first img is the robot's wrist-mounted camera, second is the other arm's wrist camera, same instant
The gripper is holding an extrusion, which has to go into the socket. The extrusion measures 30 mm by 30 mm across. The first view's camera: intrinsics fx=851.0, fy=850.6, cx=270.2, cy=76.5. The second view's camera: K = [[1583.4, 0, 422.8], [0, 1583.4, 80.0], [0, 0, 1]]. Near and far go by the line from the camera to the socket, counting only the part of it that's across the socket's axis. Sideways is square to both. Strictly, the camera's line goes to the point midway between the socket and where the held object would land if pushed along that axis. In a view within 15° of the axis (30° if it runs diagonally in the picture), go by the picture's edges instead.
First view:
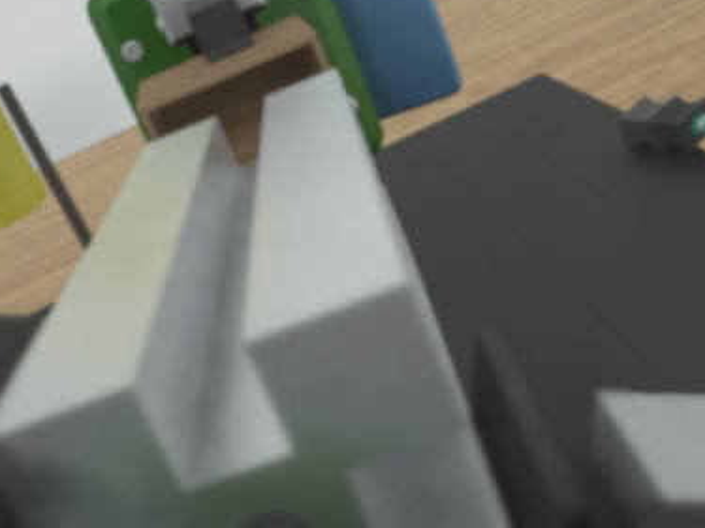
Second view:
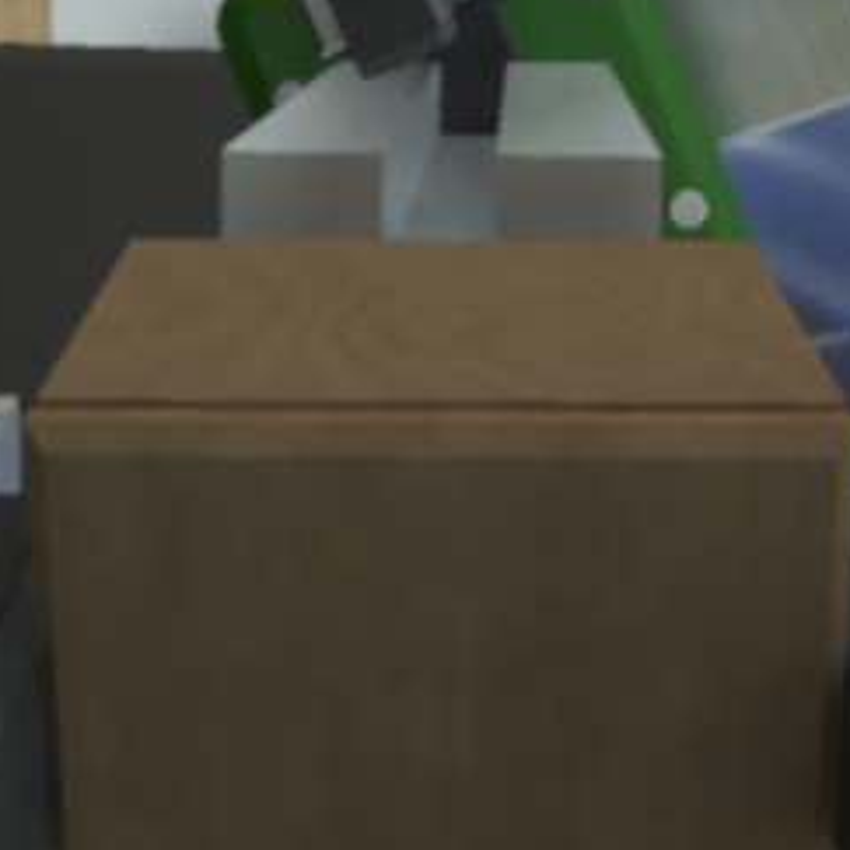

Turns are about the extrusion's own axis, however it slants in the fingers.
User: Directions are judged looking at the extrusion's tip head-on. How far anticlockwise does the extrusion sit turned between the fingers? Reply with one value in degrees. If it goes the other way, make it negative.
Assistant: -23.5
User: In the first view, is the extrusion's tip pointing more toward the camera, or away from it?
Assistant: Away
